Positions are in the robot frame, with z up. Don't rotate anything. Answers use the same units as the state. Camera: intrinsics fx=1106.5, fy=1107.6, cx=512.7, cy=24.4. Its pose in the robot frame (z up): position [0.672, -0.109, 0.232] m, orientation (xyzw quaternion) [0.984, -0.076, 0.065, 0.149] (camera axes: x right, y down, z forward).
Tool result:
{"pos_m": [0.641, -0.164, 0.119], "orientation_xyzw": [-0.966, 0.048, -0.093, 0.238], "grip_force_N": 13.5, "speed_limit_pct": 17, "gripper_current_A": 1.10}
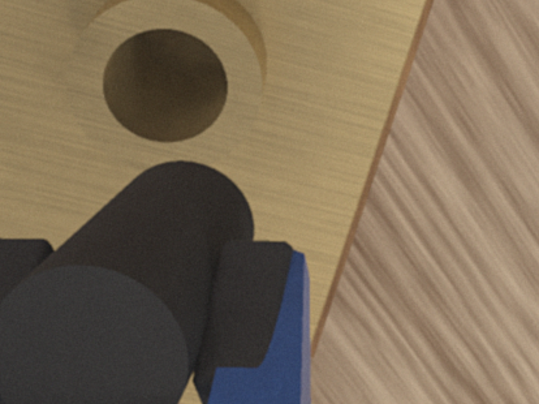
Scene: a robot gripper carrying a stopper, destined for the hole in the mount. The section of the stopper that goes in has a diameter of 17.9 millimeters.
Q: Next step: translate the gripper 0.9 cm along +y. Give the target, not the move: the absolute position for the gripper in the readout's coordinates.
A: [0.641, -0.155, 0.119]
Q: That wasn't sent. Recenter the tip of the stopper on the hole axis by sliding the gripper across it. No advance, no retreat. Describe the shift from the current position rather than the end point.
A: [-0.007, 0.005, 0.000]
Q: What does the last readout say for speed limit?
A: 17%
